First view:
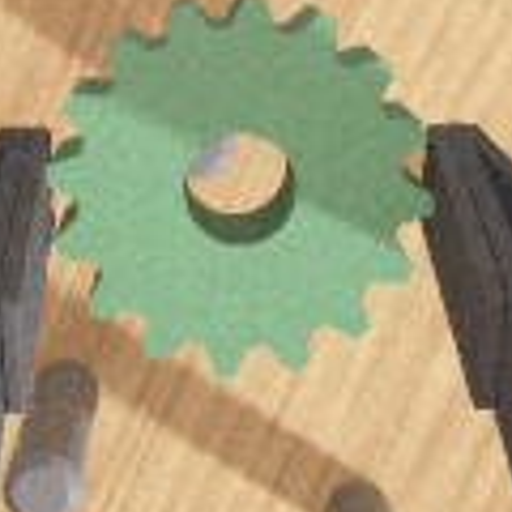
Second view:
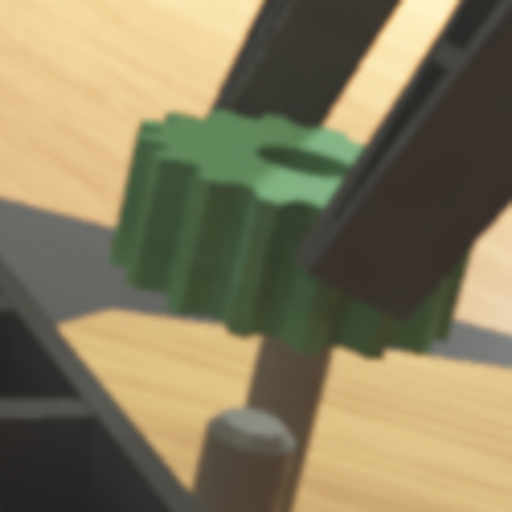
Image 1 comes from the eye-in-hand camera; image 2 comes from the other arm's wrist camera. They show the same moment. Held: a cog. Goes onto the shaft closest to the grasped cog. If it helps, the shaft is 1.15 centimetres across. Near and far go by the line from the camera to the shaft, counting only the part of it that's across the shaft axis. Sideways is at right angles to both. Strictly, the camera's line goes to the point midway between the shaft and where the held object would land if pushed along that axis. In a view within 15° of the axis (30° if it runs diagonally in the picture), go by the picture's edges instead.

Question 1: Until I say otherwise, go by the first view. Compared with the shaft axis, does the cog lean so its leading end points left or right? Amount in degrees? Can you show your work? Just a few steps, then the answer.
Leading end at (234, 163)
10 mm back along its center line: (237, 177)
If it were straight, that would be at (237, 177)
The difference has a component of 0.1 px left
At about 8.47 px/mm, that's 0.1 / 8.47 = 0.0 mm
Its rear end leans asin(0.0 / 10) = 0° that way
Answer: 0°

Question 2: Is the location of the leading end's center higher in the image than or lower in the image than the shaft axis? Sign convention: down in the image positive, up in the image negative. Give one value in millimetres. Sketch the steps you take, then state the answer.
Leading end at (234, 163), shaft at (196, 140)
Gap along the axis ≈ 17.4 mm
Pushed straight on, it lands at (229, 141)
Its miss has a component of 1.1 px down in the image
Scale that way ≈ 7.22 px/mm
Offset = 1.1 / 7.22 = 0.2 mm
Answer: 0.2
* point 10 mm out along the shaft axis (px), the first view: (197, 152)
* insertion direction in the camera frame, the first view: [-0.01, -0.12, 0.99]
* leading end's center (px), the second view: (274, 288)
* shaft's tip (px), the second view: (253, 421)
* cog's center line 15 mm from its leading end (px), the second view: (300, 182)
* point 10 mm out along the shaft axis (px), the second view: (270, 352)
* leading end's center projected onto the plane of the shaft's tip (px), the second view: (245, 406)

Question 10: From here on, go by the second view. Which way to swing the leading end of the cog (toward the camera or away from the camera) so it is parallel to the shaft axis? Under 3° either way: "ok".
ok

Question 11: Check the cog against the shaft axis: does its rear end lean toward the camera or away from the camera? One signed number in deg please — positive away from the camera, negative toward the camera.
0
